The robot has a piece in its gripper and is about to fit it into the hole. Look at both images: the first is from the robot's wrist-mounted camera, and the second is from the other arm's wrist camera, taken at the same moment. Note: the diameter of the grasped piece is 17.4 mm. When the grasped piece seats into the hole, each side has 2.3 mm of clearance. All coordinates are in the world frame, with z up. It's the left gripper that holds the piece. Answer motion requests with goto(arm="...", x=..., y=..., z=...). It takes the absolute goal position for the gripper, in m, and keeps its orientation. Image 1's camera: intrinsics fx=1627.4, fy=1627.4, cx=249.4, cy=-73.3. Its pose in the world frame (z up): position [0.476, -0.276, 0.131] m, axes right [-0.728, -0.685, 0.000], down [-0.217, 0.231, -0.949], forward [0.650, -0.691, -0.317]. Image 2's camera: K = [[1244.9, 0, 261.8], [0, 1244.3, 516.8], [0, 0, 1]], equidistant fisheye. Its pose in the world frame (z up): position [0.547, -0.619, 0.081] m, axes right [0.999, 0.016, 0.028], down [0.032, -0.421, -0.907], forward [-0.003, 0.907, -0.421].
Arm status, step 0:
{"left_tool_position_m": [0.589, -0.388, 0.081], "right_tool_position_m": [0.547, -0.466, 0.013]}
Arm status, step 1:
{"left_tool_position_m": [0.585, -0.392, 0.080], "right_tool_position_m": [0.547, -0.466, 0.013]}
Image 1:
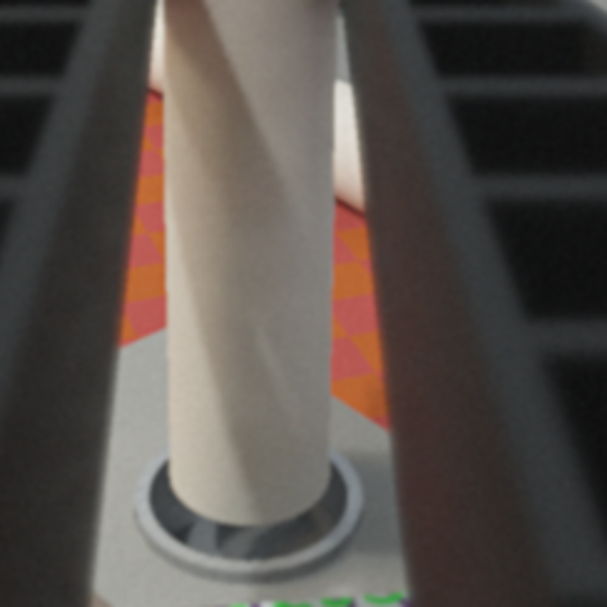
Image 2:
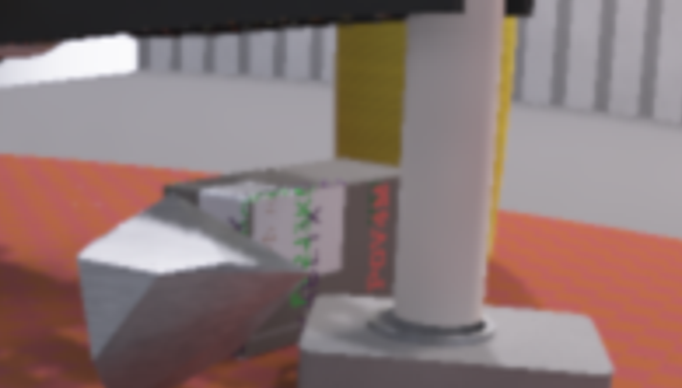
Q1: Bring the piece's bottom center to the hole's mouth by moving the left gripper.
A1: goto(arm="left", x=0.584, y=-0.391, z=0.078)
